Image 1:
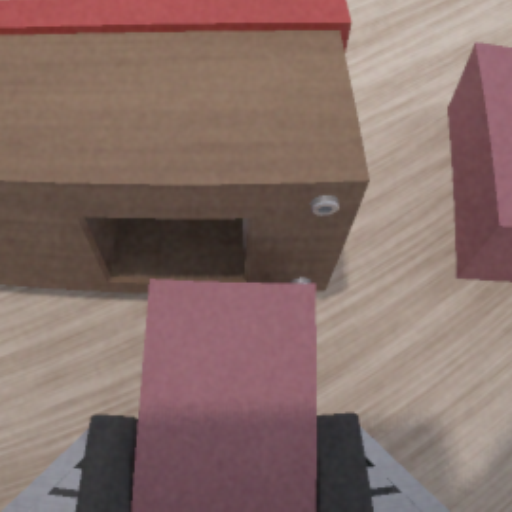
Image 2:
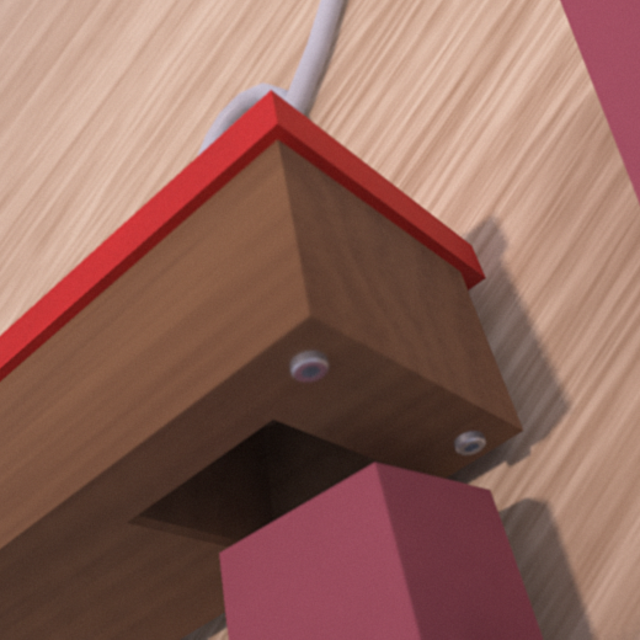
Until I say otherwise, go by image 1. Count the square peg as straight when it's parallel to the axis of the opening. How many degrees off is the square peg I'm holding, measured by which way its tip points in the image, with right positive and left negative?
2°

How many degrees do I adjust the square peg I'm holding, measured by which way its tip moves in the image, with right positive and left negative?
-2°

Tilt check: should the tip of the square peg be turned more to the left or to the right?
left

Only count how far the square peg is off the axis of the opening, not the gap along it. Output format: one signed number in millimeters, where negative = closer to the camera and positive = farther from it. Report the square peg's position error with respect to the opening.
3.5

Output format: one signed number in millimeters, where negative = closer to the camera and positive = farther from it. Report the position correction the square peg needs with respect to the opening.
-3.5

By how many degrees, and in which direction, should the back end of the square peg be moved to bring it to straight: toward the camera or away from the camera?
7°, toward the camera

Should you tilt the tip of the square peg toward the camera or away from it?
away

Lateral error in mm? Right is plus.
10.2 mm

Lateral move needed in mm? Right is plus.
-10.2 mm
